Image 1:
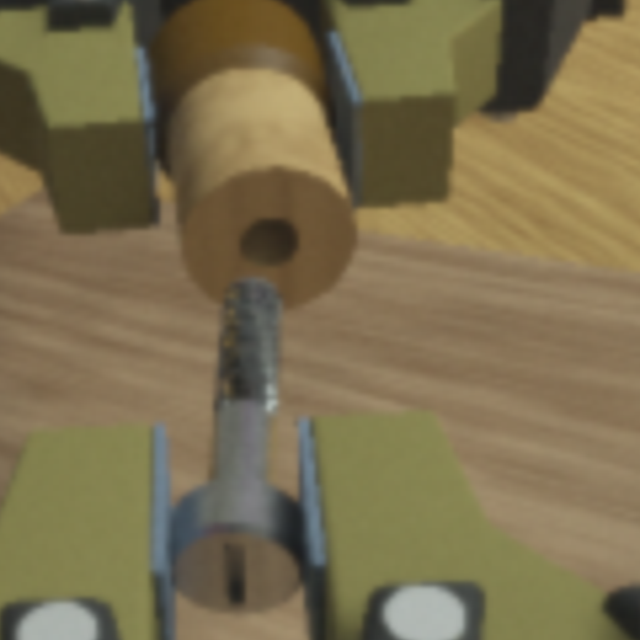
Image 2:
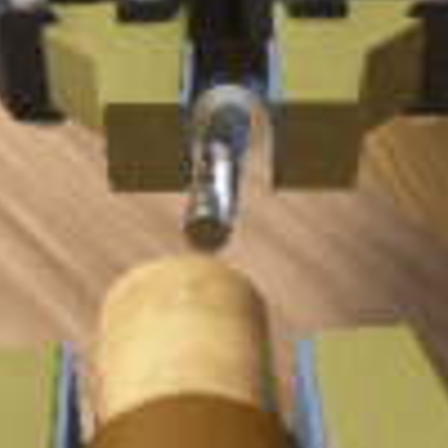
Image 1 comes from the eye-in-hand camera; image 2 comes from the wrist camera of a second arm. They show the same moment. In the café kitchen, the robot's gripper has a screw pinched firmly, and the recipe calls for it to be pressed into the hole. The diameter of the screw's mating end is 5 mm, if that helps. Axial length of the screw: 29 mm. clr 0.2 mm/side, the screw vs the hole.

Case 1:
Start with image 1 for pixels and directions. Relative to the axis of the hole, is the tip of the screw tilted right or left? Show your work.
Tip at (252, 300)
20 mm back along its center line: (242, 474)
If it were straight, that would be at (284, 463)
The difference has a component of 44.4 px left
At about 13.8 px/mm, that's 44.4 / 13.8 = 3.2 mm
Its back end leans asin(3.2 / 20) = 9° that way, so its tip points right
=> right

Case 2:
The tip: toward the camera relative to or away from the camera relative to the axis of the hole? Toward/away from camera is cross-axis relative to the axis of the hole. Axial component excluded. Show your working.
Image 1: tip at (252, 300), hole at (269, 242)
Image 2: tip at (206, 233), hole at (183, 325)
Let g be the gap along the axis, d the offset away from image 1's camera, and s the offset to the right in image 1
s ≈ -2.5 mm
In image 1 it looks 4.3 mm out along the axis: 0.57 g + 0.82 d + 0.01 s = 4.3
In image 2 it looks 9.1 mm out along the axis: 0.63 g - 0.77 d + 0.12 s = 9.1
Solving: g = 11.6 mm, d = -2.8 mm
=> toward

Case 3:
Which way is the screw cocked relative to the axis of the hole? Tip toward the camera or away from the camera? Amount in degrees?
toward, 1°
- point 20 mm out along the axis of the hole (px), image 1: (301, 383)
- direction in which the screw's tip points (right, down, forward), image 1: [0.06, -0.64, 0.76]
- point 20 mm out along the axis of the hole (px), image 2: (176, 209)
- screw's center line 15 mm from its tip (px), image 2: (221, 162)
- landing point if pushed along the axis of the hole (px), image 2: (212, 303)
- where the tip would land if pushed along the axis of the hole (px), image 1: (237, 223)
